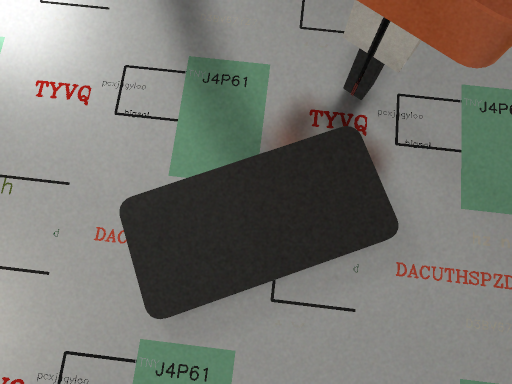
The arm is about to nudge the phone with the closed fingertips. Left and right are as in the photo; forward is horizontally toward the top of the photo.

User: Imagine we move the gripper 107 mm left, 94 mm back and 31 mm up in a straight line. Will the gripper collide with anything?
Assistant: No.
